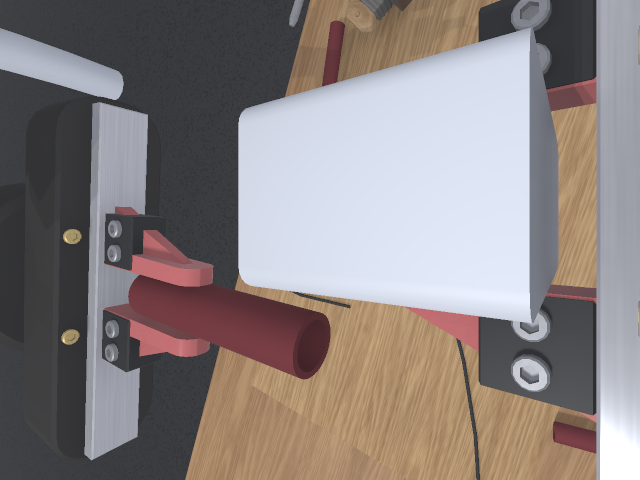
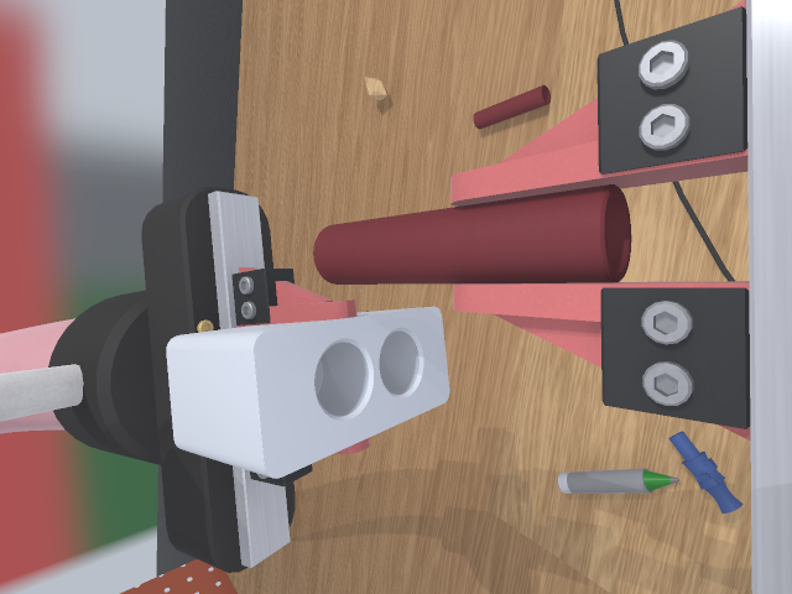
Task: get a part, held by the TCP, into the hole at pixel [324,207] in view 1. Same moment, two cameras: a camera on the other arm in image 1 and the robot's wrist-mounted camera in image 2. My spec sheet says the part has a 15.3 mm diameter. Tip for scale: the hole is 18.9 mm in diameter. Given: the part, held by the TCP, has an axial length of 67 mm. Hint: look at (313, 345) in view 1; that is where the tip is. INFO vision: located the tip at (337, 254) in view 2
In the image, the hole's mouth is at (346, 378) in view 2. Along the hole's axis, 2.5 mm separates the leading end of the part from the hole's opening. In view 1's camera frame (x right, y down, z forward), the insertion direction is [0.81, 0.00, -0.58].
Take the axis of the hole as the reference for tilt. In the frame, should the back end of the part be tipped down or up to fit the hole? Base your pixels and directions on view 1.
down
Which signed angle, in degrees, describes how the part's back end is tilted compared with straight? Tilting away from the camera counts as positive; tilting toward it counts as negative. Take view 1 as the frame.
-3°
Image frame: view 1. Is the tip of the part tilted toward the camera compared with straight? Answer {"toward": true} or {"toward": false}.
{"toward": false}
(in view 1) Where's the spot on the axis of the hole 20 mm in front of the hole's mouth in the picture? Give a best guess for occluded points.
(262, 210)
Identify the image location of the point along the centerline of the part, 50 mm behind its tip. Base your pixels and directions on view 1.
(180, 301)
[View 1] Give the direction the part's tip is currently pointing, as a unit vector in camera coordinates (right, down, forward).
[0.83, 0.09, -0.55]
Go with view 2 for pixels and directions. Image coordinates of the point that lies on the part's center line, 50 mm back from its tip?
(519, 241)
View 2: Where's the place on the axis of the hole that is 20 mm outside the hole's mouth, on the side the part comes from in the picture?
(406, 382)
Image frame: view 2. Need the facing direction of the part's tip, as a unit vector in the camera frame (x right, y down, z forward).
[-0.75, 0.01, 0.67]
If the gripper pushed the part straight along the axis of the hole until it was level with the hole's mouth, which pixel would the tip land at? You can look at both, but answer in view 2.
(331, 255)
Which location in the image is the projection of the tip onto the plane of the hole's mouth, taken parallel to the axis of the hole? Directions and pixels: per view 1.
(321, 347)
